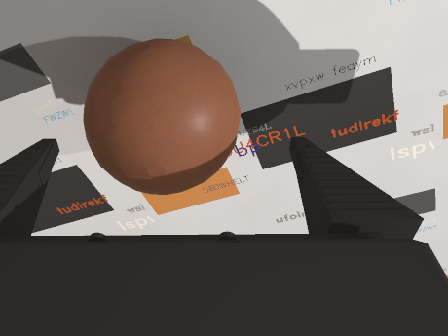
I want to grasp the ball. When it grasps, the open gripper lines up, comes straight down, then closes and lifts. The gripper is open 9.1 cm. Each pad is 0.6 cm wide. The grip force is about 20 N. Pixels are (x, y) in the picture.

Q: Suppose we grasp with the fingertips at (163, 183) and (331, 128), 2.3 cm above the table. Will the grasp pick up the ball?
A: No.
